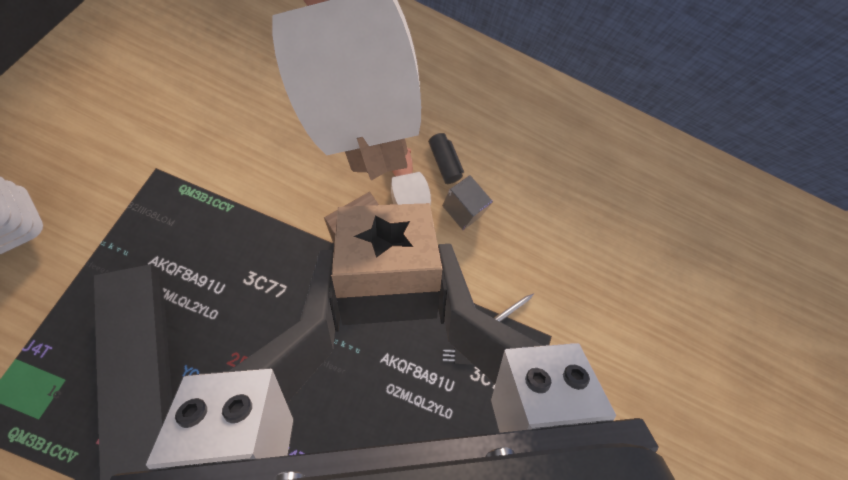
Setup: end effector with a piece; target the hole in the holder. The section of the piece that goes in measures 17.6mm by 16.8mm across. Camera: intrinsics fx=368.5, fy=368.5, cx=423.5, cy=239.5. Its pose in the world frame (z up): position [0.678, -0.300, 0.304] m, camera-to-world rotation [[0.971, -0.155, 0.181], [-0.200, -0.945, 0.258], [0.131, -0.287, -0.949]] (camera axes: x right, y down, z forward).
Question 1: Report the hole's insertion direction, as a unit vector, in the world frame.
[-0.02, -0.49, -0.87]

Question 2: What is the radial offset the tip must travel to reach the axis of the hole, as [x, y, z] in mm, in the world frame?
[-1.8, -10.8, 6.1]

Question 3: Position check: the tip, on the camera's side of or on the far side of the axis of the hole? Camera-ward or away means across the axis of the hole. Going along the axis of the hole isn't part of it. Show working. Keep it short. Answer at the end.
Tip at (383, 165), hole at (385, 234)
Gap along the axis ≈ 15.4 mm
Pushed straight in, it lands at (385, 207)
Its miss has a component of 27.2 px away from the camera
Scale that way ≈ 2.18 px/mm
Offset = 27.2 / 2.18 = 12.5 mm
So: far side

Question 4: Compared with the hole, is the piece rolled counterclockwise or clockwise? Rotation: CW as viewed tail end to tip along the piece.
clockwise

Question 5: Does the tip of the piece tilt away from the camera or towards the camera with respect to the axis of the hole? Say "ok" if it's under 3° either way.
towards

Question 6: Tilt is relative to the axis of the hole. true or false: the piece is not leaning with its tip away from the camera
true

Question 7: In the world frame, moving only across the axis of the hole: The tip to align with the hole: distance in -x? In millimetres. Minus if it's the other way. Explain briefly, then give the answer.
Move right ≈ -0.2 mm, along [0.99, -0.12, 0.05]
Move away from the camera ≈ -12.5 mm, along [0.13, 0.86, -0.48]
x: -0.2 × 0.99 + -12.5 × 0.13 = -1.8 mm
So: 1.8

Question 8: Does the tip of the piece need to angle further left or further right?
Further left

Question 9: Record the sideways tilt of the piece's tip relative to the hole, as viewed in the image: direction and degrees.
Right, 13°

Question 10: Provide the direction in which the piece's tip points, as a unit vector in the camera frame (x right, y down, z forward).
[0.21, 0.79, 0.57]

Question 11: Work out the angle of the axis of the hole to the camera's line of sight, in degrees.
46
